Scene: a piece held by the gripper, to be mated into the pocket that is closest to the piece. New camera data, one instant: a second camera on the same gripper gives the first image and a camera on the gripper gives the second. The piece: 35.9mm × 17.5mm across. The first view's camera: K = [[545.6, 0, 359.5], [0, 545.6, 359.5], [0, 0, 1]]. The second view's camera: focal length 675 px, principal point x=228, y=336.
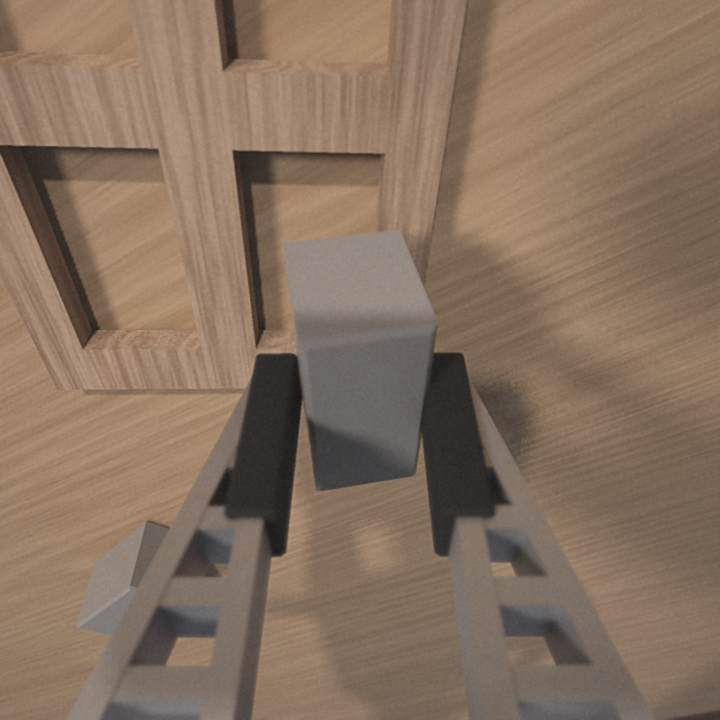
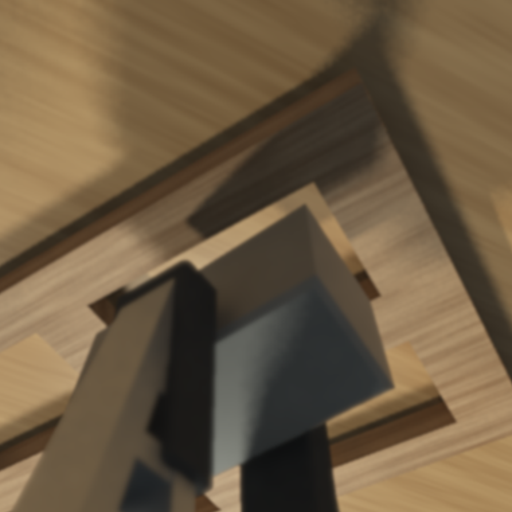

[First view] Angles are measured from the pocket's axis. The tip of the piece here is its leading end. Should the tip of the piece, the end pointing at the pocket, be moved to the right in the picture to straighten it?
Yes

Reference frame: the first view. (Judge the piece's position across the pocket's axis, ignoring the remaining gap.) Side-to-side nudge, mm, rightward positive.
-5.6 mm

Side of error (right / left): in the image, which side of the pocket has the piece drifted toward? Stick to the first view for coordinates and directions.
Right

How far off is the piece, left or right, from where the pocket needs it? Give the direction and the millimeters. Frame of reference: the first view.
5.6 mm right

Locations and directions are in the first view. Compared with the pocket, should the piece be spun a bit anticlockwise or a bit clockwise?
clockwise

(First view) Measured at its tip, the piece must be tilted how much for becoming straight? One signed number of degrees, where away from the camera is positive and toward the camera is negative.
+3°

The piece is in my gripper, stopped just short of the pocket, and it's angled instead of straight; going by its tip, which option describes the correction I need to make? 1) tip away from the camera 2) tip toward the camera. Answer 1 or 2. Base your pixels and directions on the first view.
1

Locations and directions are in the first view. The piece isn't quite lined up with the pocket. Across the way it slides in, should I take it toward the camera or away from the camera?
toward

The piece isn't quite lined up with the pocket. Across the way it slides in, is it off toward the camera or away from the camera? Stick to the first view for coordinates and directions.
away
